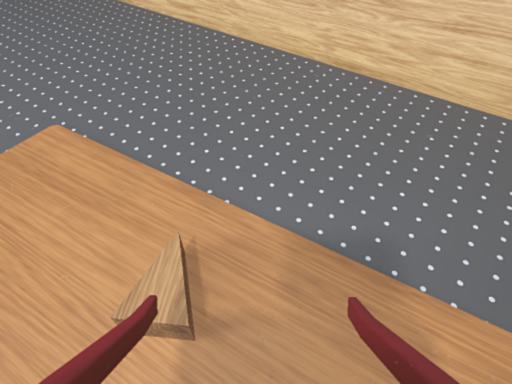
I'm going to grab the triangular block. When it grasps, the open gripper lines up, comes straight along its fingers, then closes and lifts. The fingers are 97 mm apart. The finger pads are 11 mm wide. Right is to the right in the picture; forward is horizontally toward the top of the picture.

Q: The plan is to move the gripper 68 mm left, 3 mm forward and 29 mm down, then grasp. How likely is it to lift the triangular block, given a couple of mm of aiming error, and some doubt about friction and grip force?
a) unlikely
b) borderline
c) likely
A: a

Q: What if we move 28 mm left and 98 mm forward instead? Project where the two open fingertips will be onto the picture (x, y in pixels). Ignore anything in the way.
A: [148, 171] and [281, 172]

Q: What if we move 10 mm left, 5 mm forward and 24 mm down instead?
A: [151, 313] and [319, 315]

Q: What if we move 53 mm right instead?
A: [261, 305] and [450, 307]

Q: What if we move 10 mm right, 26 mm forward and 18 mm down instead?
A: [189, 275] and [348, 276]
